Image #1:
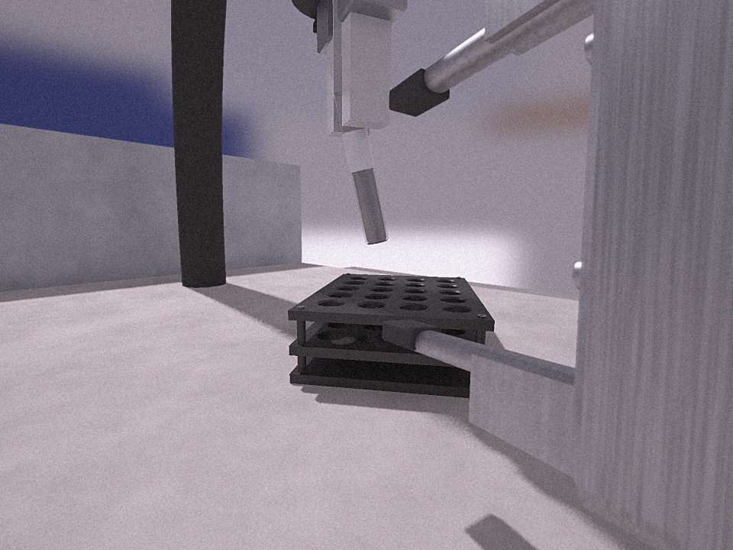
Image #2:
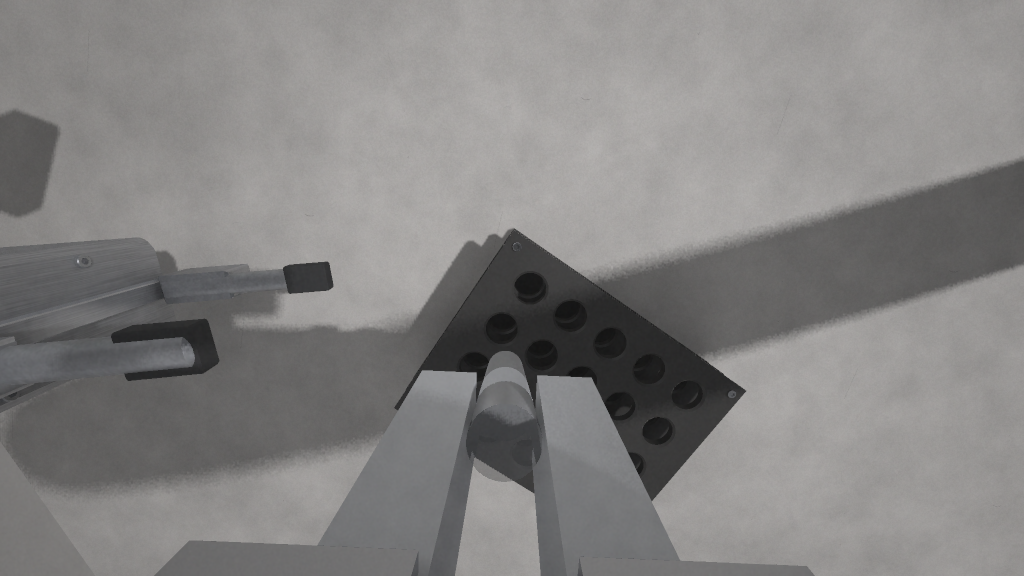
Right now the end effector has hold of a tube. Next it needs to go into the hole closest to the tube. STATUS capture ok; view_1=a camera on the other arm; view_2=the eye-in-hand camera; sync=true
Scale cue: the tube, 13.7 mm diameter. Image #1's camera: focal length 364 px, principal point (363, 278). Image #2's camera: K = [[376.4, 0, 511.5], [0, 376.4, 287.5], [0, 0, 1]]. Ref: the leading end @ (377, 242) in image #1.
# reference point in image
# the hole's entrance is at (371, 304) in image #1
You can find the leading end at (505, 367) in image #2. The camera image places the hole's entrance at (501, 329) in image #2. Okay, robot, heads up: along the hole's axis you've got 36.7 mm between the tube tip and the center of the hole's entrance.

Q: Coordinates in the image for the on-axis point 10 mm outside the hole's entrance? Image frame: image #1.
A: (371, 288)
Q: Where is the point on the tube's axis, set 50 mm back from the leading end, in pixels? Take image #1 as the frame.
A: (359, 153)
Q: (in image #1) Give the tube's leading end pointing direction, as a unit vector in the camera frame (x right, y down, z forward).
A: [0.21, 0.95, 0.23]
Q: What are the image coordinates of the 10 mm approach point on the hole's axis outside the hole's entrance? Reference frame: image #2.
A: (501, 335)
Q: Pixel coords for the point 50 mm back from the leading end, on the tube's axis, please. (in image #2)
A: (504, 398)
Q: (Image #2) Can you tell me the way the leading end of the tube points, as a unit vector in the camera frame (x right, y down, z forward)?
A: [-0.02, 0.05, 1.00]
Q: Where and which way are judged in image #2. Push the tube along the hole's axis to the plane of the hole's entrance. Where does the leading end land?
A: (506, 338)
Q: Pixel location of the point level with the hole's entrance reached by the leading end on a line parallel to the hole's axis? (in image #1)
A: (376, 303)
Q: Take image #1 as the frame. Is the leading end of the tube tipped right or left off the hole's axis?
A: right
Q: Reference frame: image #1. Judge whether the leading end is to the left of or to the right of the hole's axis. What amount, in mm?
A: right, 3.0 mm
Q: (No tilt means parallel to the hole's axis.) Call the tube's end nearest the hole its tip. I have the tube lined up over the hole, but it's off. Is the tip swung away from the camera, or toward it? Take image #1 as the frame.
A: Away from the camera.
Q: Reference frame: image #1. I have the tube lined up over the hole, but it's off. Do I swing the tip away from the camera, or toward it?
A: Toward the camera.
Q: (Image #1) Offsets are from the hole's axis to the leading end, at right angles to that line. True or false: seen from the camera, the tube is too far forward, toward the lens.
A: False
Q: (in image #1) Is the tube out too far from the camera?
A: Yes
